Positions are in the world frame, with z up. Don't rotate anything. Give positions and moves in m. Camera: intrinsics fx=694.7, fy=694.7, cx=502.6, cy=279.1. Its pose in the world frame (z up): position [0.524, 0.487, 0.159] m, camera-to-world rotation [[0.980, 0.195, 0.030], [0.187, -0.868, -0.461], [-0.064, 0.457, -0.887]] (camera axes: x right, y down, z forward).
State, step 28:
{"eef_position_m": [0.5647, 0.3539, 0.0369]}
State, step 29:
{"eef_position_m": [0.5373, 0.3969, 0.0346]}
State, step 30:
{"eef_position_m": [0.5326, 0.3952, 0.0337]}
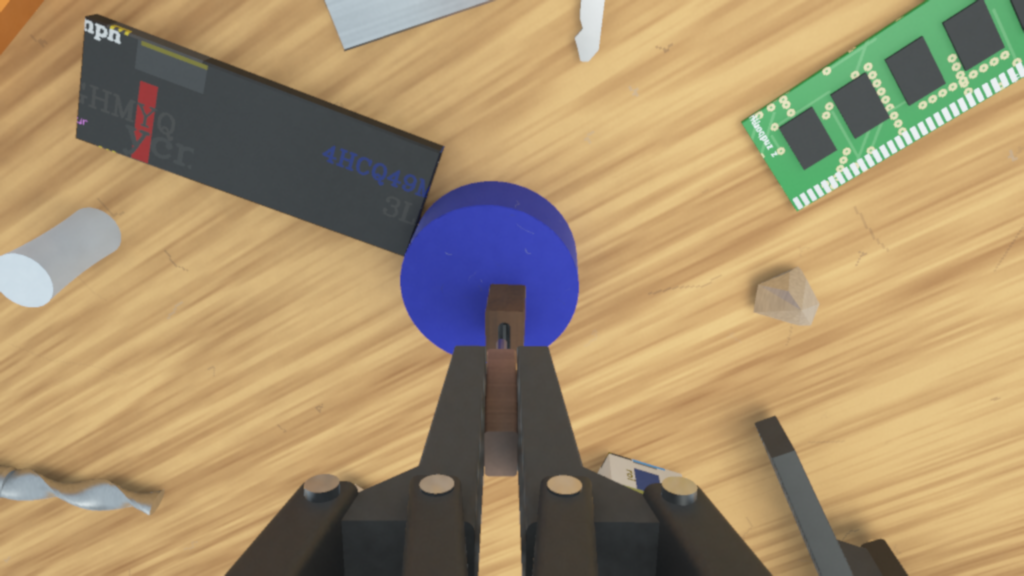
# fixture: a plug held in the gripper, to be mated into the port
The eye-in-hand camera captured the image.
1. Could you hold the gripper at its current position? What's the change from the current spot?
[0.0000, 0.0000, 0.0000]

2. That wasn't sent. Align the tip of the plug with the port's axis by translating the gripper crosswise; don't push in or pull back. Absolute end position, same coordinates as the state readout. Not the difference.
[0.5328, 0.3946, 0.0337]

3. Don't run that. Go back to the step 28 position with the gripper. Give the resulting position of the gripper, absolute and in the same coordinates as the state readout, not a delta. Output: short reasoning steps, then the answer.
Now at [0.5326, 0.3952, 0.0337]
Move by [0.0321, -0.0413, 0.0032]
x: 0.5326 + 0.0321 = 0.5647
y: 0.3952 - 0.0413 = 0.3539
z: 0.0337 + 0.0032 = 0.0369
Final answer: [0.5647, 0.3539, 0.0369]
